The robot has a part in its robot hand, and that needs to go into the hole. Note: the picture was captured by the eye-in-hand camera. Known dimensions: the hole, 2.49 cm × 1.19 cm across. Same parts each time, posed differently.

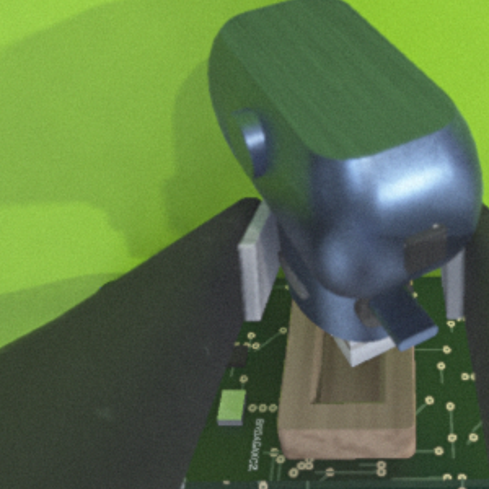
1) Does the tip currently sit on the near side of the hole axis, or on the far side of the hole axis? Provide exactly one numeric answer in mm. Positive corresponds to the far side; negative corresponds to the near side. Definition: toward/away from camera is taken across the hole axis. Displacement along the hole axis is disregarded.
0

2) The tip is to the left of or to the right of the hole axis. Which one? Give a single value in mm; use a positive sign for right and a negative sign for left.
0

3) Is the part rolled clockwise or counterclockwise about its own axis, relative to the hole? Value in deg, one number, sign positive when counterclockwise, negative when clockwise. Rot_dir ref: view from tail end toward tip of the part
30
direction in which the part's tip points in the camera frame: [0.01, 0.74, 0.67]

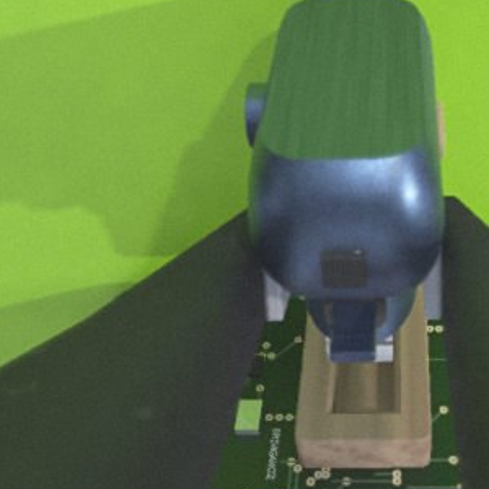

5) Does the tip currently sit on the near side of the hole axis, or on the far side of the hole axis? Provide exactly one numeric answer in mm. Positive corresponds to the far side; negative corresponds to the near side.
0

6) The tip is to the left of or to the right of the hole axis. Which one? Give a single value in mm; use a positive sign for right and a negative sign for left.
0

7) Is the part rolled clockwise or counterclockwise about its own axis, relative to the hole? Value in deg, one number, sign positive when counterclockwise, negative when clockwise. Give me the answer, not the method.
0
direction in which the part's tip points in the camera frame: [0.01, 0.74, 0.67]

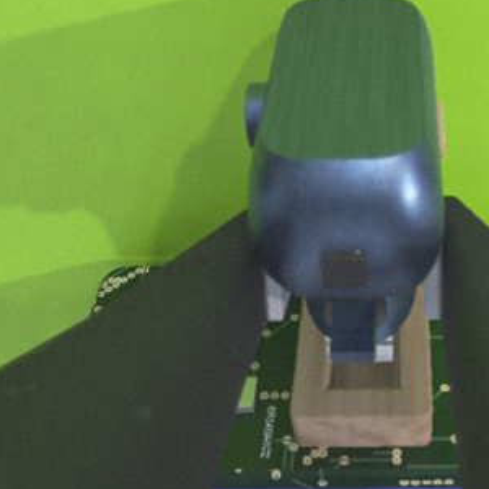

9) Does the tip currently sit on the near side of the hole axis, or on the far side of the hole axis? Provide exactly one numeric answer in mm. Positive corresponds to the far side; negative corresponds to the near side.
0

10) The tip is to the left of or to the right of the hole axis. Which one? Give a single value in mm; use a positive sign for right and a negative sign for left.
0

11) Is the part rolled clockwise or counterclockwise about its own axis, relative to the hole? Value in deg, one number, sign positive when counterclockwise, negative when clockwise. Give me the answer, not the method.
0
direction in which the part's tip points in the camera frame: [0.01, 0.74, 0.67]

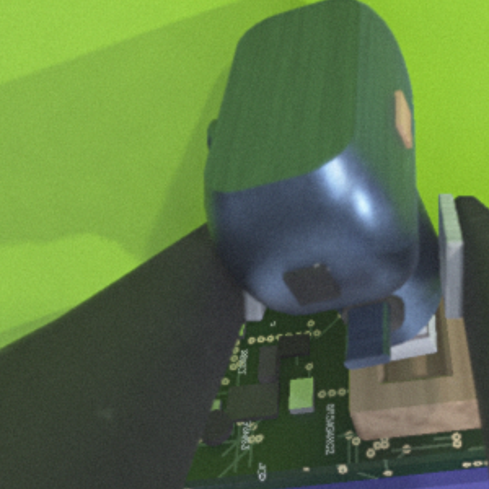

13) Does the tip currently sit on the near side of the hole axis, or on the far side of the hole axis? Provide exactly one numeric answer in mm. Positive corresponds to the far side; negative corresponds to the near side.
-2

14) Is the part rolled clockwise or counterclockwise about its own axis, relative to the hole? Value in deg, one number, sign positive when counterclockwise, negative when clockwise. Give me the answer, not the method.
-3
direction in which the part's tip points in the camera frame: [0.31, 0.68, 0.66]

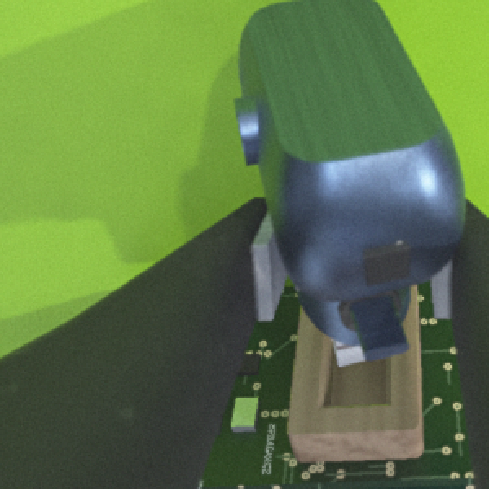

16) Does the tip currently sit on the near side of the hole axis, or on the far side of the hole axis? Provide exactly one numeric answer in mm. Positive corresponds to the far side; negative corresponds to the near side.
-2

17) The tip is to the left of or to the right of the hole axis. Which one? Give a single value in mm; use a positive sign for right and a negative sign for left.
1

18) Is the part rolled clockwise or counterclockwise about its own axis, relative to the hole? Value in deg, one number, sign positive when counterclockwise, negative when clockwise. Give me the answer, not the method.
16
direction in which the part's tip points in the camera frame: [0.01, 0.74, 0.67]
